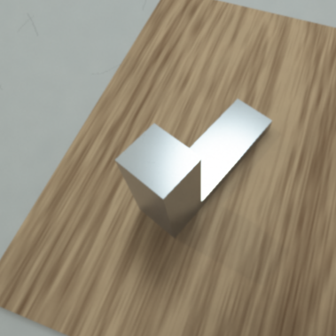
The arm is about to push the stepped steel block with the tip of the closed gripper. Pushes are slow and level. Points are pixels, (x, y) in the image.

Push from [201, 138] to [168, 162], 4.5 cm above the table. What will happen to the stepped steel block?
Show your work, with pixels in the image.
In the image, it goes mostly left.
The center of mass is at [186, 173]. Projected to the push's height, it's at [184, 155].
The push's line passes through the center of mass.
Pushing left, through the center of mass, slides it with almost no turn.
Answer: It slides along with almost no turn.
